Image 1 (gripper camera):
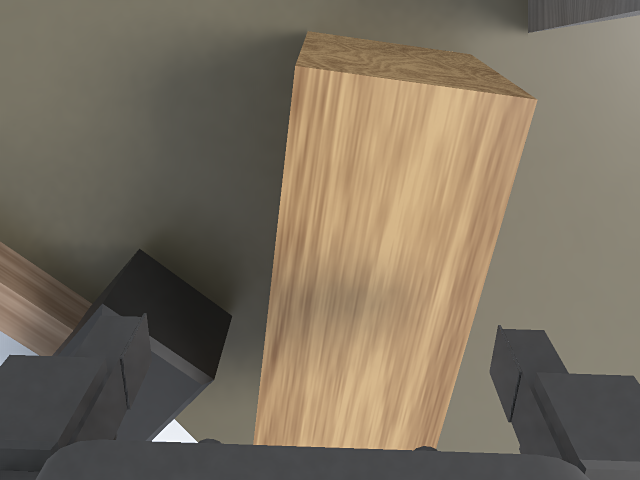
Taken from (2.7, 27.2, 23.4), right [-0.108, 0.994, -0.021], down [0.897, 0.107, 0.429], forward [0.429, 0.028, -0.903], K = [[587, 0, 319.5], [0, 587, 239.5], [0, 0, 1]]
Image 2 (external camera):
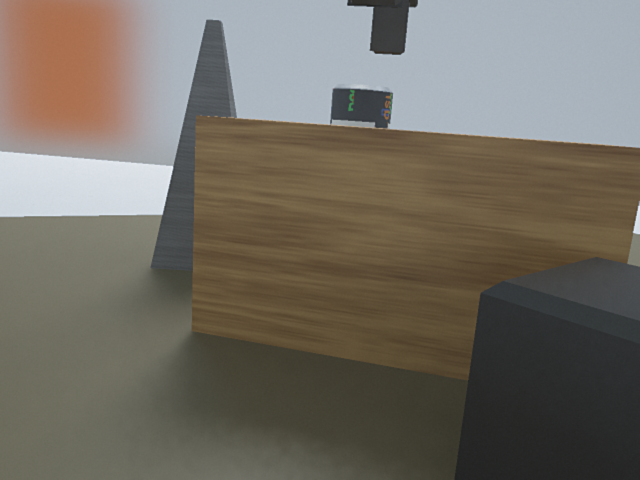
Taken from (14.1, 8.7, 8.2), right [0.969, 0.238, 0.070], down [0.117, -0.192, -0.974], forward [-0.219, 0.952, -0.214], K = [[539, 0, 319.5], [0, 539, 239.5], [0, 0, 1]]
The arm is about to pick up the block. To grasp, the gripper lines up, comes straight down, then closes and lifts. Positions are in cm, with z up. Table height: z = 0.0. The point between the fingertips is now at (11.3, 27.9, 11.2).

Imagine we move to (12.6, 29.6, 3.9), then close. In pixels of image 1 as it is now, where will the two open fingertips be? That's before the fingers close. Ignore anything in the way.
(250, 256) and (481, 263)

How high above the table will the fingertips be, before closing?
3.9 cm

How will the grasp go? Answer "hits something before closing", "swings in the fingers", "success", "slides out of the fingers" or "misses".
success

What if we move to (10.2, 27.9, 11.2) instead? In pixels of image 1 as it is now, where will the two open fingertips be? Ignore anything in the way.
(148, 297) and (504, 309)

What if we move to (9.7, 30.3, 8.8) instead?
(259, 246) and (570, 256)

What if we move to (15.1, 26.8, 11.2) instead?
(109, 444) and (419, 455)
